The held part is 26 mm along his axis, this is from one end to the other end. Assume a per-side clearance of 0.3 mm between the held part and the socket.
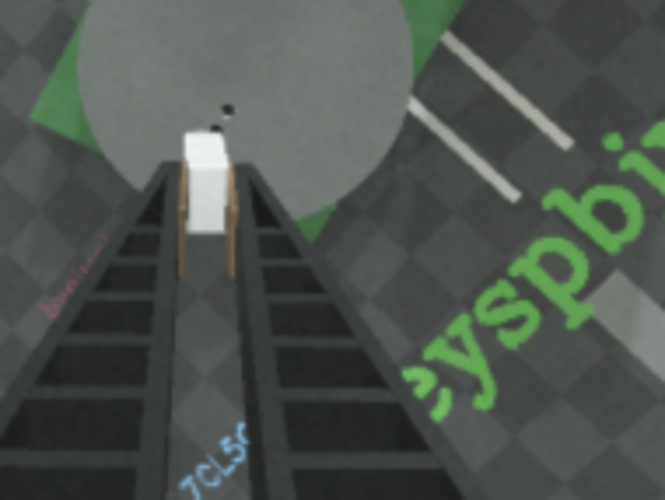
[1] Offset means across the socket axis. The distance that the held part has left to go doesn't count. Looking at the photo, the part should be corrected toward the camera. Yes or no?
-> No
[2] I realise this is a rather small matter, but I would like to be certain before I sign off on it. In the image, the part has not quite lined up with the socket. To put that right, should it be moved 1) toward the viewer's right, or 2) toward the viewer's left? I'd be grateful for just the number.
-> 1
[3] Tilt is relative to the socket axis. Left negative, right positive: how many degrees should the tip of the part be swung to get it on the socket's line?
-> 4.5°
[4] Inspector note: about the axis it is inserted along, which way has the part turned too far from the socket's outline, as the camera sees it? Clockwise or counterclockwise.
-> counterclockwise
